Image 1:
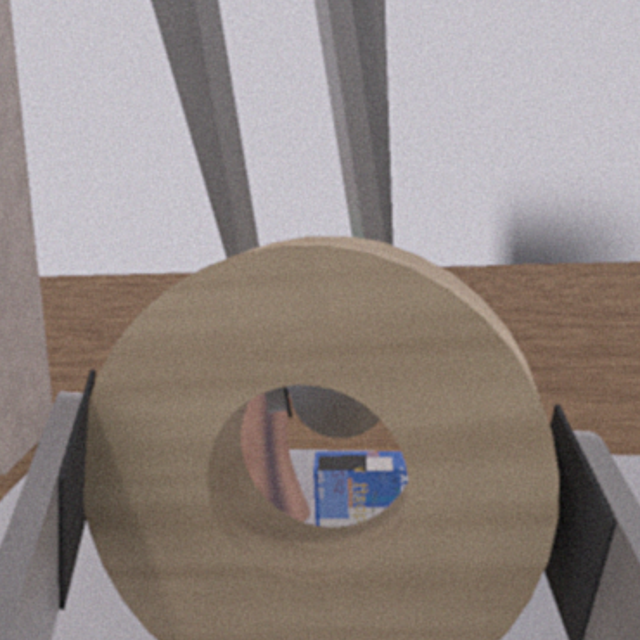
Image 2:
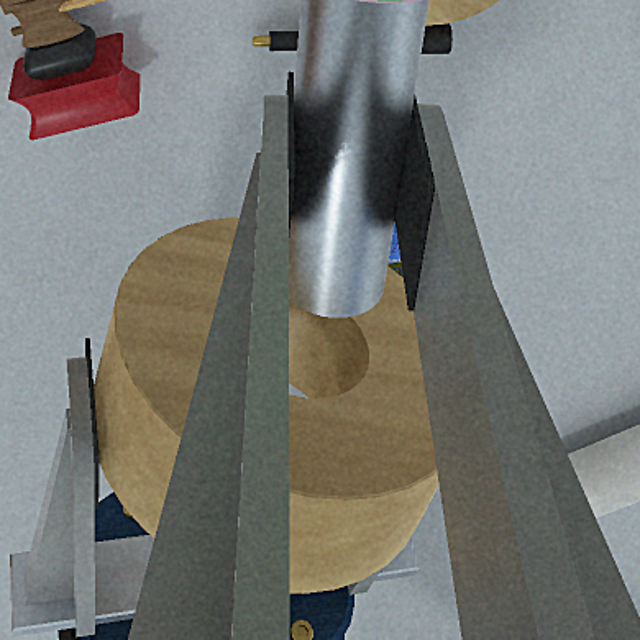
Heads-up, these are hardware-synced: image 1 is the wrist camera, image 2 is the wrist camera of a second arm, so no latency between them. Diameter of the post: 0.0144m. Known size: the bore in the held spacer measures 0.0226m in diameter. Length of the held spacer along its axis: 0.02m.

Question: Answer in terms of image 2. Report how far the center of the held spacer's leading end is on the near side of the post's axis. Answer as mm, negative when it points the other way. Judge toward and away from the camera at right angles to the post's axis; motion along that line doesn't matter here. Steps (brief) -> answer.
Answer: Image 2: leading end at (294, 336), post at (330, 279)
Image 1: leading end at (326, 442), post at (340, 389)
Let g be the gap along the axis, d the offset away from image 2's camera, and s the offset to the right in image 2
s ≈ -4.1 mm
In image 2 it looks 8.8 mm out along the axis: 0.74 g - 0.67 d - 0.01 s = 8.8
In image 1 it looks 5.3 mm out along the axis: 0.21 g + 0.96 d + 0.2 s = 5.3
Solving: g = 14.7 mm, d = 3.2 mm
Answer: -3.2
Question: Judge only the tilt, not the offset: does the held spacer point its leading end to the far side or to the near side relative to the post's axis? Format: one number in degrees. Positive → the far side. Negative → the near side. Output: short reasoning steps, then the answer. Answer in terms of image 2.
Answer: Leading end at (294, 336)
10 mm back along its center line: (276, 383)
If it were straight, that would be at (290, 384)
The difference has a component of 2.6 px to the near side
At about 5.18 px/mm, that's 2.6 / 5.18 = 0.5 mm
Its back end leans asin(0.5 / 10) = 3° that way, so its leading end points to the far side
Answer: 3
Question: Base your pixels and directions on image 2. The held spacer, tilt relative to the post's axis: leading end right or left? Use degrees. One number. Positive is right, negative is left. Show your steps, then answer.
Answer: Leading end at (294, 336)
10 mm back along its center line: (276, 383)
If it were straight, that would be at (290, 384)
The difference has a component of 13.2 px left
At about 6.68 px/mm, that's 13.2 / 6.68 = 2.0 mm
Its back end leans asin(2.0 / 10) = 12° that way, so its leading end points right
Answer: 12
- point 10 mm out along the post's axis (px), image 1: (347, 403)
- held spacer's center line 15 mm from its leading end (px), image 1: (311, 473)
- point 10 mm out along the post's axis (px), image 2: (324, 332)
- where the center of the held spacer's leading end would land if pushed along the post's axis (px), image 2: (302, 259)
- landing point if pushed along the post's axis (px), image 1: (318, 417)
